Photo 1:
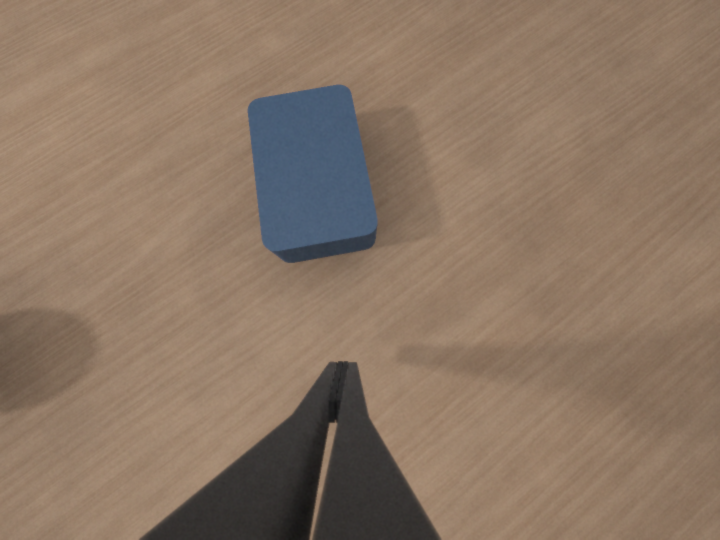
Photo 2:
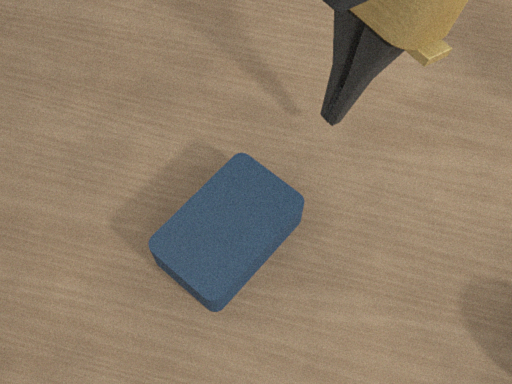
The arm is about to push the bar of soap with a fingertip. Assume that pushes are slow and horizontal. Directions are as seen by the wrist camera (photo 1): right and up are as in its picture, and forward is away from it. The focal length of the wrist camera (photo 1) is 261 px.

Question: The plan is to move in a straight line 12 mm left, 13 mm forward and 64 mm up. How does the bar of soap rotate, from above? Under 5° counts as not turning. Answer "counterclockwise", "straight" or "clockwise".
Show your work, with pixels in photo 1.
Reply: The push goes from (343, 369) to (321, 231).
In photo 1, it goes mostly up.
The center of mass is at (314, 176). Projected to the push's height, it's at (310, 167).
The push's line passes through the center of mass.
Pushing up, through the center of mass, slides it with almost no turn.
Answer: straight

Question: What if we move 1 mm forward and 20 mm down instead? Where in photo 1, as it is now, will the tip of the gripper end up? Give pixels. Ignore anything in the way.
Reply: (343, 412)
